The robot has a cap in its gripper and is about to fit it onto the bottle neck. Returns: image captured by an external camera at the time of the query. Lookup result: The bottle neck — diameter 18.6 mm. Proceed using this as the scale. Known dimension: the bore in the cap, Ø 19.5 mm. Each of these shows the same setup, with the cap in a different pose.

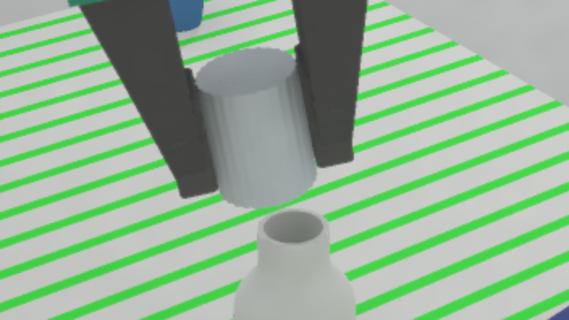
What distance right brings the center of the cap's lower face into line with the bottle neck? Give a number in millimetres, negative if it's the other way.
5.9

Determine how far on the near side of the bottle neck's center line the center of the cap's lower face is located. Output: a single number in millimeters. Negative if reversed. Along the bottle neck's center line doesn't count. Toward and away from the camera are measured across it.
8.6

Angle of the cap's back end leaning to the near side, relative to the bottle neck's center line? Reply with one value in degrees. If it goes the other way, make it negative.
0
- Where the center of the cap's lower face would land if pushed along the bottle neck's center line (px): (270, 246)
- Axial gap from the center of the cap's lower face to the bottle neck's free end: 19.0 mm

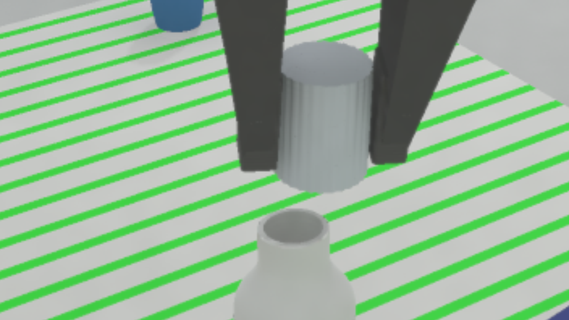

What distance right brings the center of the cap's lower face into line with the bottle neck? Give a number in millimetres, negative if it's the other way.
-7.1

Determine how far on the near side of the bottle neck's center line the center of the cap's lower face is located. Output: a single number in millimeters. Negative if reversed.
-9.5

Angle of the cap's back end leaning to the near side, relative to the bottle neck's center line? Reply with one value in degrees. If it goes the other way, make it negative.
1
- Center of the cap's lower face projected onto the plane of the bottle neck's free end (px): (320, 206)
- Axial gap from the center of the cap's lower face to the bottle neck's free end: 11.7 mm

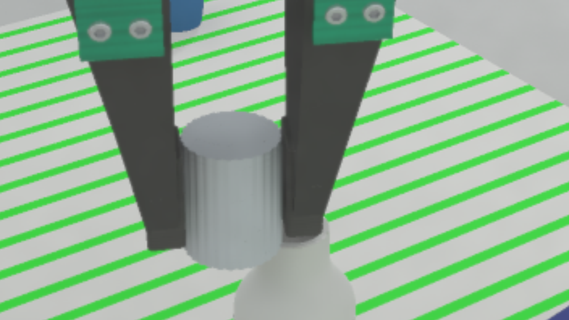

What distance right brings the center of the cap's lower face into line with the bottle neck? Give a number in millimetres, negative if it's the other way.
15.3

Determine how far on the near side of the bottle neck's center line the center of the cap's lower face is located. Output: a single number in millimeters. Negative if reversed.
9.3

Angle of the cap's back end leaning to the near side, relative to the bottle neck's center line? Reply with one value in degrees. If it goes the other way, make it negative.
0
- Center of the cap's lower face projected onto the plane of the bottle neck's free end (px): (233, 249)
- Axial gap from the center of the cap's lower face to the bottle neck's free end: 2.1 mm

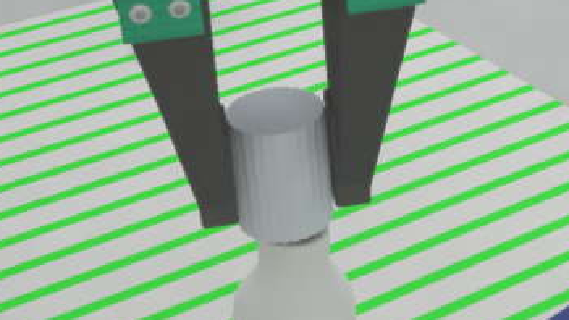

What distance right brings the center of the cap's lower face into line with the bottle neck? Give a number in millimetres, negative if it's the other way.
1.8

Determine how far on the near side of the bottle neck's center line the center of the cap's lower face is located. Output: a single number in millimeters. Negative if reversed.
1.6

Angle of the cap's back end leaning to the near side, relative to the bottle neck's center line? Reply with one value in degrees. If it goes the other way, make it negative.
0
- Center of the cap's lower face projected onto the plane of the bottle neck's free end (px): (286, 230)
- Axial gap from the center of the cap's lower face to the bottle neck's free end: 4.4 mm

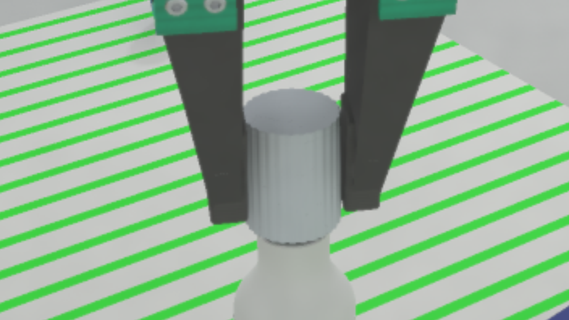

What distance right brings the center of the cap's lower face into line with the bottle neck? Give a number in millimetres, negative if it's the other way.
0.0

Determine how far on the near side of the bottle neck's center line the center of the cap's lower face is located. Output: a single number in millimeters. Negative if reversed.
0.0

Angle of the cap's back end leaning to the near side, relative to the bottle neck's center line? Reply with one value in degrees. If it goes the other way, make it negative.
0
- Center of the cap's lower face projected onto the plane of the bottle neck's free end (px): (293, 226)
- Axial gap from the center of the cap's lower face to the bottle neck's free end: 3.0 mm

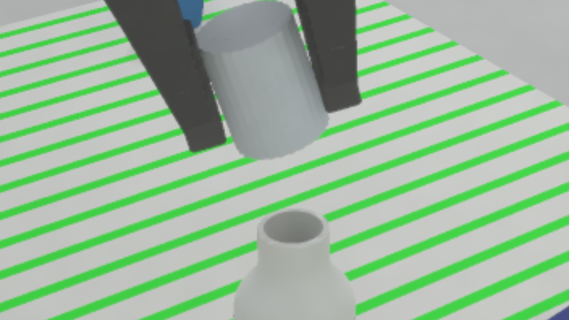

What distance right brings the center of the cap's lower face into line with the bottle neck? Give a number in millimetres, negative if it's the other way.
2.2

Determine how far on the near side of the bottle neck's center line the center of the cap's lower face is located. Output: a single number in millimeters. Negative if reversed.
-1.3

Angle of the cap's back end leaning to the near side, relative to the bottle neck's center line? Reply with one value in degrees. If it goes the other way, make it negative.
2
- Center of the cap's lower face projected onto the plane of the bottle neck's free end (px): (284, 224)
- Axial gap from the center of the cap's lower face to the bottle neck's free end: 27.4 mm
